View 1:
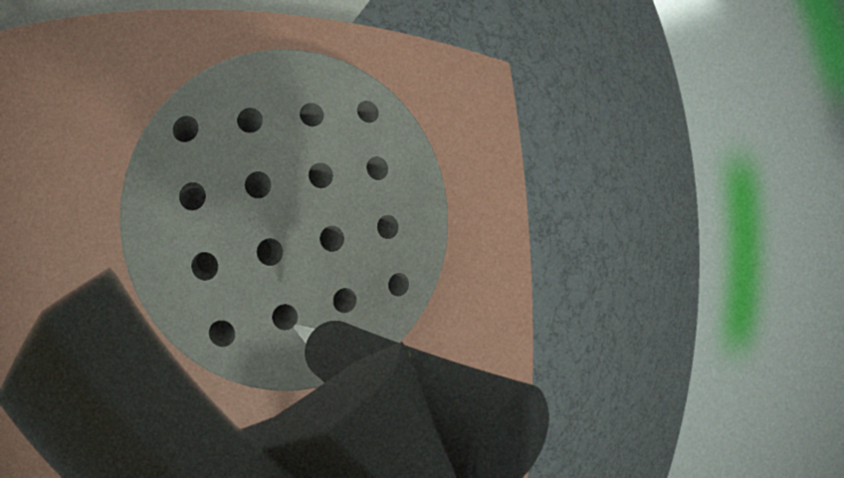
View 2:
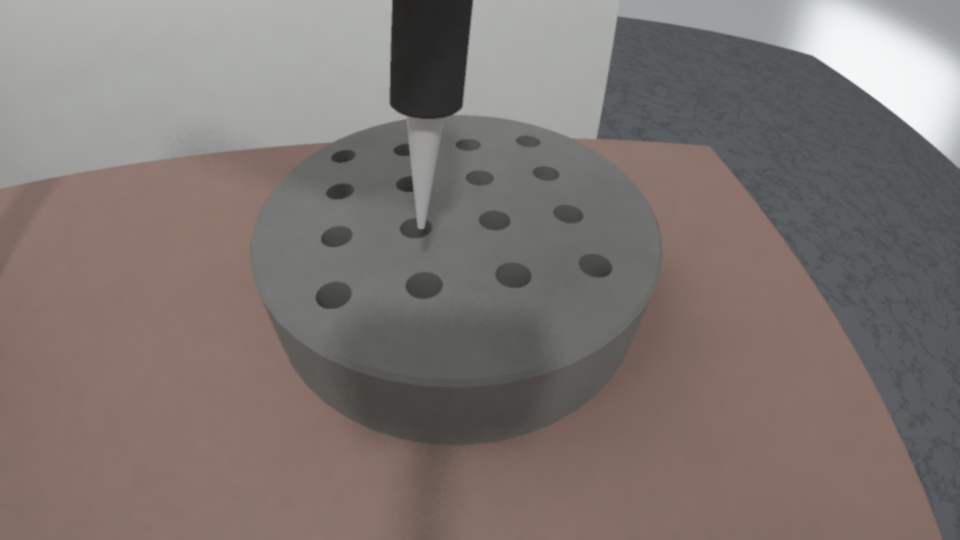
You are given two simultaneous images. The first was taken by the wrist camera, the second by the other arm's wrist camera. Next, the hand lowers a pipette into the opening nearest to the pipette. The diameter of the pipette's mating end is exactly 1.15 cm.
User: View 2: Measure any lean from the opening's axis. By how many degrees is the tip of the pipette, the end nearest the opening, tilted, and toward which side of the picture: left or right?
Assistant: 4° to the left
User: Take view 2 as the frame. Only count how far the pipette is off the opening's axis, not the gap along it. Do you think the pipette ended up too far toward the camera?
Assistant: No
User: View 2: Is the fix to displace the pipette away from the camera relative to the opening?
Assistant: No
